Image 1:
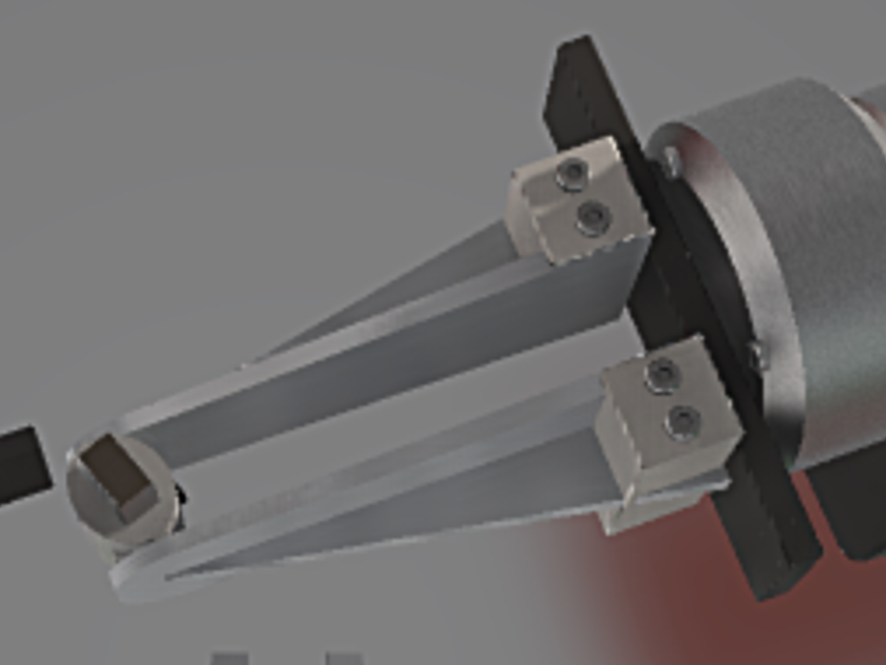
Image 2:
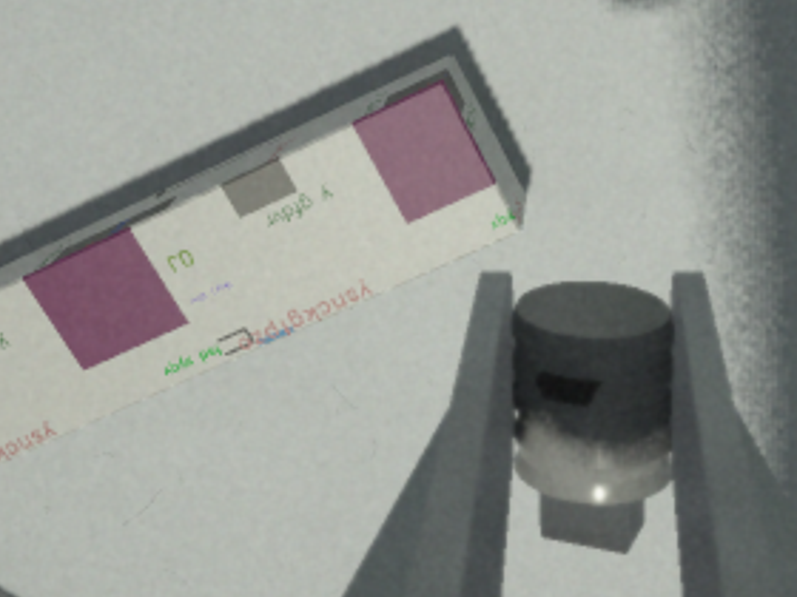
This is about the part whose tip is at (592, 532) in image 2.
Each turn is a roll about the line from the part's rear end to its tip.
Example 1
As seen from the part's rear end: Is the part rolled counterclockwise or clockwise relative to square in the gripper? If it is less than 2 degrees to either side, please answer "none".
Clockwise
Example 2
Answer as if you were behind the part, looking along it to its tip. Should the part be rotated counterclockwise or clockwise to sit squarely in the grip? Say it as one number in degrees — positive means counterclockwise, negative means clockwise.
19
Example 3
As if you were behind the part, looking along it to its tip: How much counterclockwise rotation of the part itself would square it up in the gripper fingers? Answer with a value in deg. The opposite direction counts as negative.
19
